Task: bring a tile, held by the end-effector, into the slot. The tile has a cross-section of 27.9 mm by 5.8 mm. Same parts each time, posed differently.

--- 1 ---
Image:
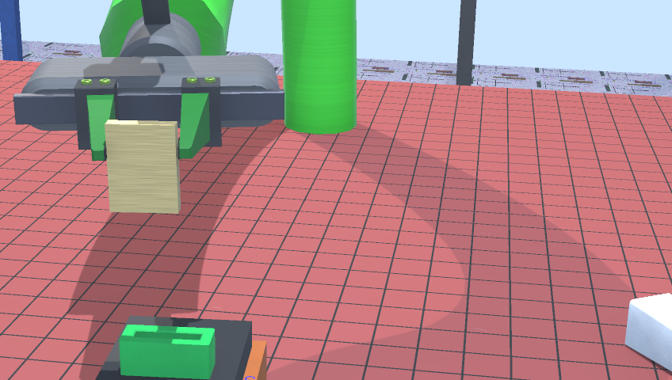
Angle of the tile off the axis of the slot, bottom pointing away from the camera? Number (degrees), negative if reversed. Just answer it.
0
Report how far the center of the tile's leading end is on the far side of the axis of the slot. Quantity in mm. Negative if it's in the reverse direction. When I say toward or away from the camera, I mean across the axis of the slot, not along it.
2.6
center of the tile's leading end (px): [145, 210]
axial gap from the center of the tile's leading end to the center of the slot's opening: 55.1 mm

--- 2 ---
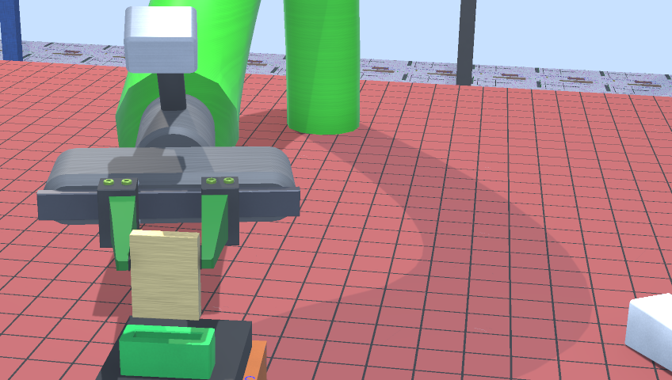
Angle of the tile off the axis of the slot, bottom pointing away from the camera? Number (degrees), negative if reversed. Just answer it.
0
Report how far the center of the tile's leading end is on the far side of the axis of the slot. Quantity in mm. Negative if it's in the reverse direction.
0.1
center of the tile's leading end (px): [167, 316]
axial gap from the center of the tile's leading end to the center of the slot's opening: 8.6 mm

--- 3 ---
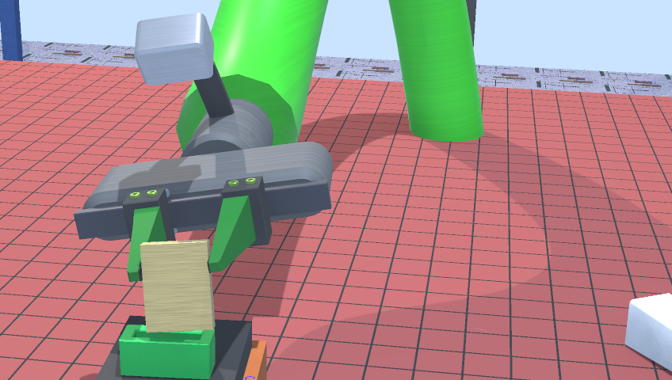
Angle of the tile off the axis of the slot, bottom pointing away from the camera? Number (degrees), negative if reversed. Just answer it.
-13
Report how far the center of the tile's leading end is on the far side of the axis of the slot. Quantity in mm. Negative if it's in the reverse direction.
-4.7
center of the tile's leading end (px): [181, 329]
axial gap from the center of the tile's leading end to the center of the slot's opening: 4.3 mm

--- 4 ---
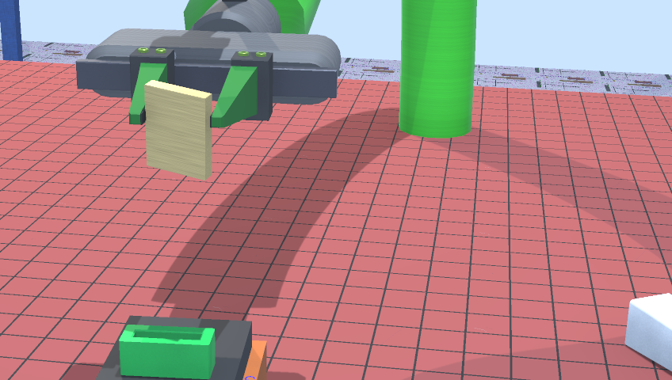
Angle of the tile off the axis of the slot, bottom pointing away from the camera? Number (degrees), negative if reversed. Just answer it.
10
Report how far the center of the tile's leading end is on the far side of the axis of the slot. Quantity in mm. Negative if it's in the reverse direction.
18.2
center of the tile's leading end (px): [179, 170]
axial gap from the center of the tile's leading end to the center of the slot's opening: 66.8 mm

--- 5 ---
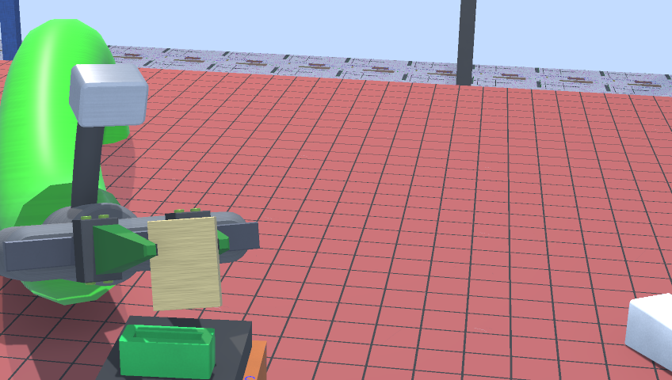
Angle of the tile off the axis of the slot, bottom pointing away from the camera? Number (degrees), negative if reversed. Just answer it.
-20
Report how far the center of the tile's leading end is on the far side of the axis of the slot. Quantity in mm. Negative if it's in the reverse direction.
-4.9
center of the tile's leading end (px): [188, 308]
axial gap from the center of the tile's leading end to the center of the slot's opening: 14.1 mm

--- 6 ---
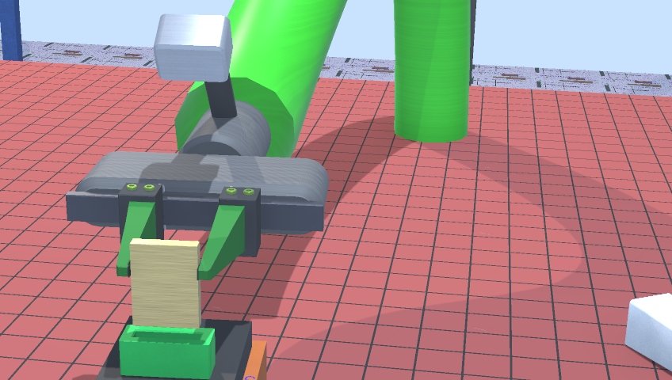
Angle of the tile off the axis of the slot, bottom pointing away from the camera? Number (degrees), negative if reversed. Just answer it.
0
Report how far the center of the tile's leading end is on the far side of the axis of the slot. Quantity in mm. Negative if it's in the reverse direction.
0.0
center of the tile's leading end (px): [167, 324]
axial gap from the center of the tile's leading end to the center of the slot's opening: 4.7 mm

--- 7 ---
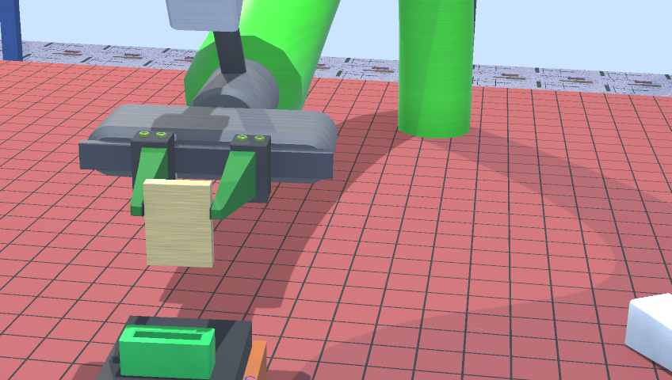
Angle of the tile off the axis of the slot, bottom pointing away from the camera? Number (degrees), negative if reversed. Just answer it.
1
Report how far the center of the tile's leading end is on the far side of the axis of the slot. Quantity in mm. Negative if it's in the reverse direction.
14.6
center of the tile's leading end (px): [180, 263]
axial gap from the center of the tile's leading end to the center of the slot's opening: 26.0 mm
